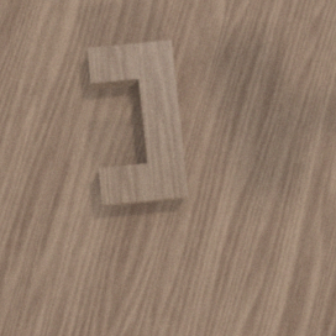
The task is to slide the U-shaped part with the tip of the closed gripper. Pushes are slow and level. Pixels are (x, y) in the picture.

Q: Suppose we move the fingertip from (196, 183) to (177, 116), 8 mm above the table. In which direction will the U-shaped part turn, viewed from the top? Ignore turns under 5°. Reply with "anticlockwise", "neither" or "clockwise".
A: neither
